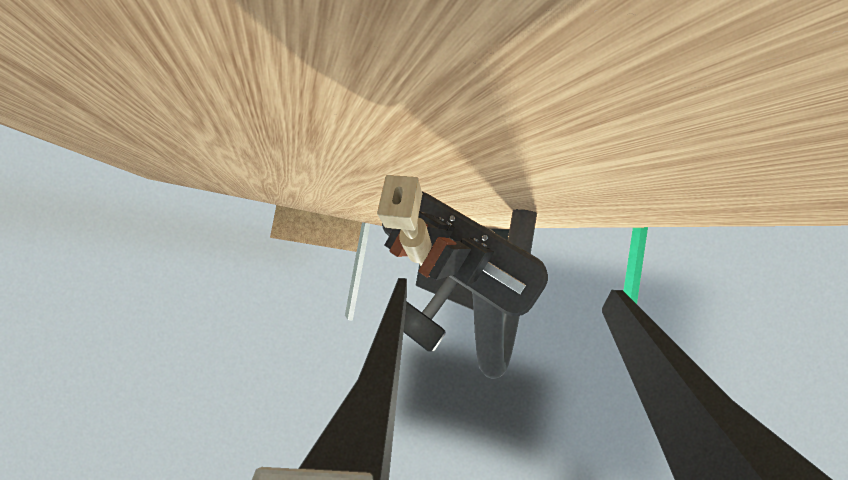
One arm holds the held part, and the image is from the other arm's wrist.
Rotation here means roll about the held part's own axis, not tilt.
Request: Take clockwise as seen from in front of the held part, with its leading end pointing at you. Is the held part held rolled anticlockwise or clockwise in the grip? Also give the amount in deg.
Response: anticlockwise, 27°

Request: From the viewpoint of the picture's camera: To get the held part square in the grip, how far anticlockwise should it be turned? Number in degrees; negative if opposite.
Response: -27

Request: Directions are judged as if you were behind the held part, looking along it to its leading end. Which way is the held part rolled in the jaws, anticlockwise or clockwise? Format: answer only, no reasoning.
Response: clockwise
